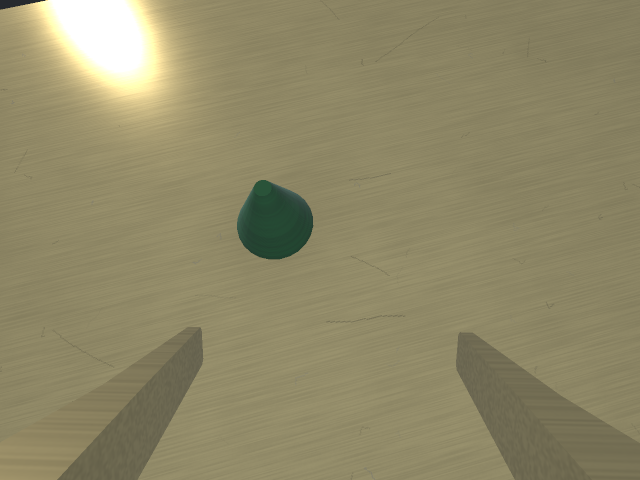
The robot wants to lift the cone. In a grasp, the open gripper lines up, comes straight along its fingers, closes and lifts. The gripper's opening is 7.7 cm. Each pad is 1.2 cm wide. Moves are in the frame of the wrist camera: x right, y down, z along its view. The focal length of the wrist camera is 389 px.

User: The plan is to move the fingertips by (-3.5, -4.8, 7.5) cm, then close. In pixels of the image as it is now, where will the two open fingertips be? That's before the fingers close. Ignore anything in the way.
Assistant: (177, 206) and (332, 208)

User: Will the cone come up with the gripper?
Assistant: Yes
